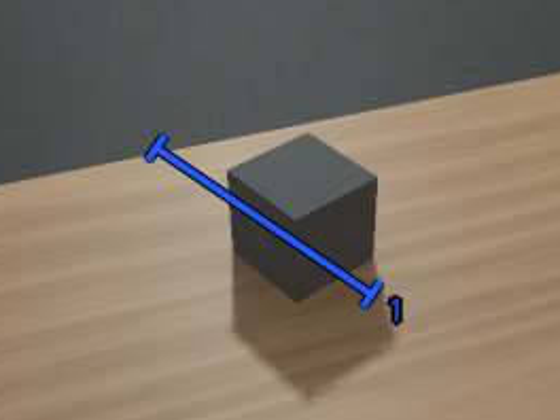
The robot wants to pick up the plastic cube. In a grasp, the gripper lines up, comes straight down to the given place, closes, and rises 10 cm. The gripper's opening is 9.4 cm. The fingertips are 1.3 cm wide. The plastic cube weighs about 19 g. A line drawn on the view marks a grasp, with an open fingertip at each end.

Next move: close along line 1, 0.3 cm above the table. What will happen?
It's held firmly, and lifts cleanly.
